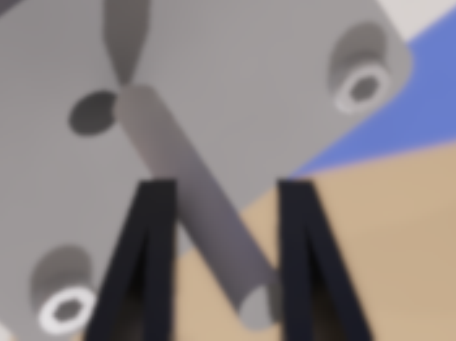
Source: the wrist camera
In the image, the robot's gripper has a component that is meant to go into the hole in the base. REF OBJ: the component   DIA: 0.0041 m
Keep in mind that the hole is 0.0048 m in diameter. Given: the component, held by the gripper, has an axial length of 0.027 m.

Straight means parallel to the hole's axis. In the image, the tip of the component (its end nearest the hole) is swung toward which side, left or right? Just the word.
left
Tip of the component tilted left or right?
Left
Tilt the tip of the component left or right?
Right
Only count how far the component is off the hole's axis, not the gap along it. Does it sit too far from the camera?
No.
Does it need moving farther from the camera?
Yes.
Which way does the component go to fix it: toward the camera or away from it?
Away from the camera, 0.9 mm.
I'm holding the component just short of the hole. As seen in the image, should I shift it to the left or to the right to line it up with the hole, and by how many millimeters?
To the left, 3.2 mm
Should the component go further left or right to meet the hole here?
left
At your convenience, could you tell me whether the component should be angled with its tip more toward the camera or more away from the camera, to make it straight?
Toward
